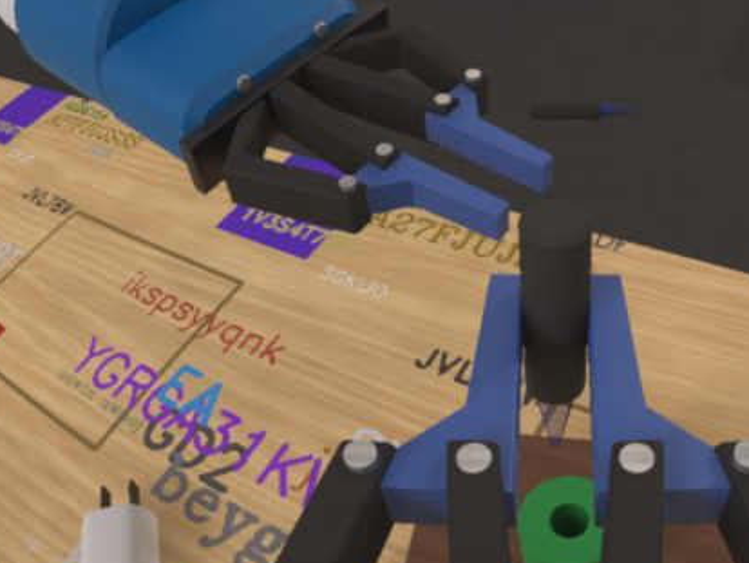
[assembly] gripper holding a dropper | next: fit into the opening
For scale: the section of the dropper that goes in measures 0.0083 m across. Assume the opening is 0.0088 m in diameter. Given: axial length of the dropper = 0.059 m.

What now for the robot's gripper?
Tilt the dropper's upper end 2.0° left, pivoting on its tip. Move the dropper 2.0 mm right and 7.6 mm closer to the camera. Then guide it straight in.
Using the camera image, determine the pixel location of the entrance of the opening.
[569, 520]
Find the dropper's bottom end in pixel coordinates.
[555, 444]
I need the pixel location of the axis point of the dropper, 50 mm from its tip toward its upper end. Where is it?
[555, 265]
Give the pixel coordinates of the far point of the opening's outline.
[568, 503]
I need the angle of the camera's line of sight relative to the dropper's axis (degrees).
32.9°
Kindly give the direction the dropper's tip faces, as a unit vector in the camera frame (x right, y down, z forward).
[0.00, 0.76, 0.65]
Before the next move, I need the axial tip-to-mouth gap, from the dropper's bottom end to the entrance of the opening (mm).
19.8 mm
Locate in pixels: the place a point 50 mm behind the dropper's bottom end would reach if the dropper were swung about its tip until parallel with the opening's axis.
[544, 269]
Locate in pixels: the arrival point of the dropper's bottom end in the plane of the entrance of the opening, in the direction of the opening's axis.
[558, 491]
